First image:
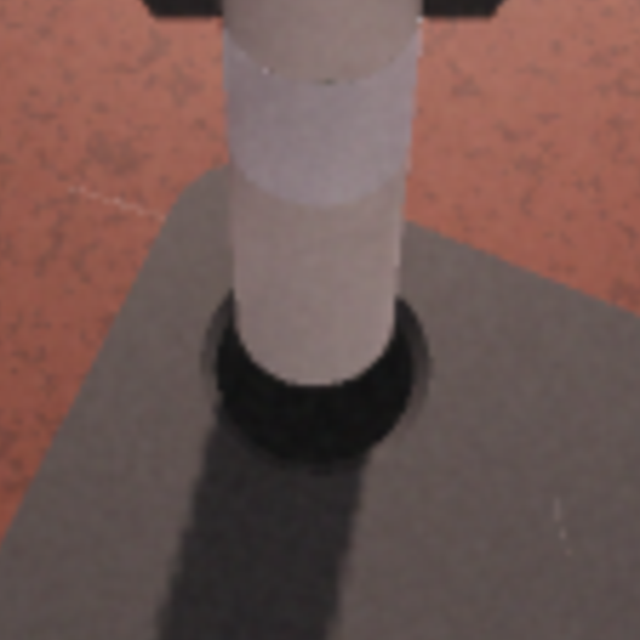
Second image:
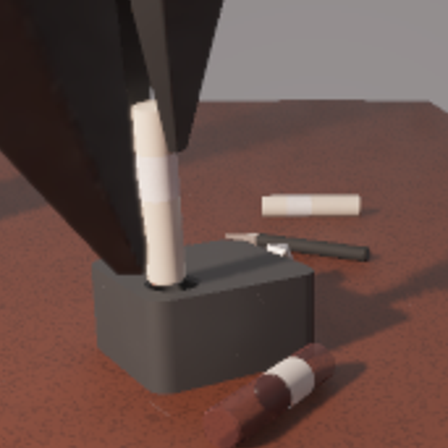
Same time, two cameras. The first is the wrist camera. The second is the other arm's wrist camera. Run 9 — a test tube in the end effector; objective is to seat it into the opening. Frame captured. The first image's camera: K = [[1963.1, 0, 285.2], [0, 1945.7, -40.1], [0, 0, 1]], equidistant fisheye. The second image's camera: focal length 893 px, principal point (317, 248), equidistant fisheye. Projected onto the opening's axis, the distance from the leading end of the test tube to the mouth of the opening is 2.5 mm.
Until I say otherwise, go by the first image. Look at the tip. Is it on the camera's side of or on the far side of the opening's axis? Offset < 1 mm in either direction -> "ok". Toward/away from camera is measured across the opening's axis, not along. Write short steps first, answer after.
The first image: tip at (314, 321), opening at (316, 364)
The second image: tip at (167, 278), opening at (172, 283)
Let g be the gap along the axis, d the offset away from the first image's camera, and s the offset to the right in the first image
s ≈ -1.1 mm
In the first image it looks 3.5 mm out along the axis: 0.32 g + 0.95 d + 0.01 s = 3.5
In the second image it looks 1.7 mm out along the axis: 0.96 g - 0.16 d + 0.24 s = 1.7
Solving: g = 2.5 mm, d = 2.8 mm
Answer: Far side

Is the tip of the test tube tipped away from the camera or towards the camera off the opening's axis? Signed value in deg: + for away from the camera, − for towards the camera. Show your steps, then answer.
Tip at (314, 321)
30 mm back along its center line: (319, 122)
If it were straight, that would be at (352, 178)
The difference has a component of 47.9 px away from the camera
At about 12.96 px/mm, that's 47.9 / 12.96 = 3.7 mm
Its top leans asin(3.7 / 30) = 7° that way, so its tip points towards the camera
Answer: -7
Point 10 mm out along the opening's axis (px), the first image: (327, 325)
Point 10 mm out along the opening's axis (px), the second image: (171, 254)
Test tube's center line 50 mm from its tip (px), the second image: (154, 133)
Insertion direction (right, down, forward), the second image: [0.00, 0.97, 0.26]
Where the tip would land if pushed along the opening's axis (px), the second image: (167, 285)
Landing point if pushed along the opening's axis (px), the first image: (312, 331)

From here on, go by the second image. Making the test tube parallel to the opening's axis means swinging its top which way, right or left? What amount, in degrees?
Right, 2°

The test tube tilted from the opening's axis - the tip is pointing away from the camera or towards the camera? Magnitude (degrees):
Away, 9°

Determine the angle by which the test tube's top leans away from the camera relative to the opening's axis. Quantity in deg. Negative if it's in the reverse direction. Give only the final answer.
-9
